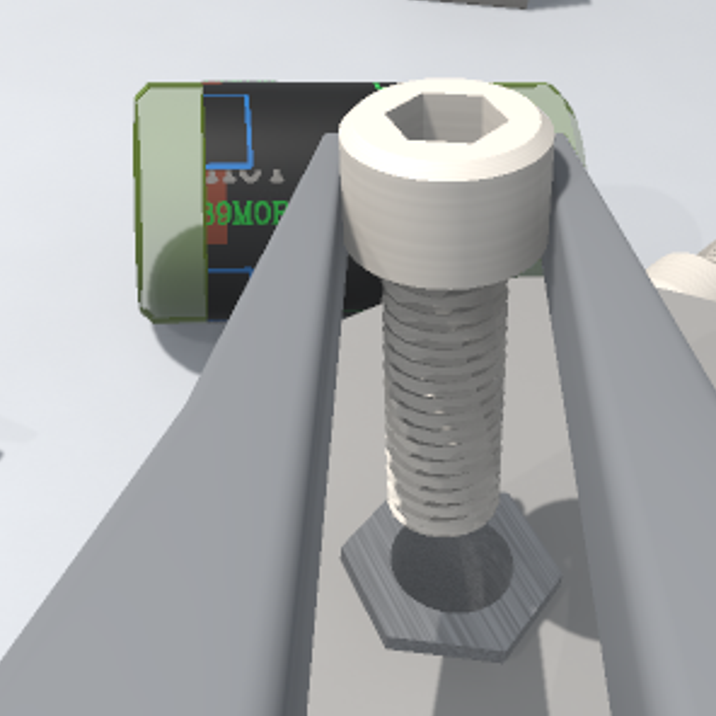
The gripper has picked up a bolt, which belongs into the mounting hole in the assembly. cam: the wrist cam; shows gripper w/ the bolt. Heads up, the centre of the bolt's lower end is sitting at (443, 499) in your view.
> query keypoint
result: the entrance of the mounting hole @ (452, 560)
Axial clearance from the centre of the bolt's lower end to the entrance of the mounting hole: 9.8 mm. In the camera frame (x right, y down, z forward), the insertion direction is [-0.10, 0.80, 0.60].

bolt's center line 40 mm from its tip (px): (446, 158)
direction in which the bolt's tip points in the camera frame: [0.00, 0.86, 0.51]
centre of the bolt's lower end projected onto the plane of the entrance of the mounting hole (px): (433, 558)

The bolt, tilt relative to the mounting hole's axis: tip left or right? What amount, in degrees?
right, 7 degrees

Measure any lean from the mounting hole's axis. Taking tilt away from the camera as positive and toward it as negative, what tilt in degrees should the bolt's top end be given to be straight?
-5°
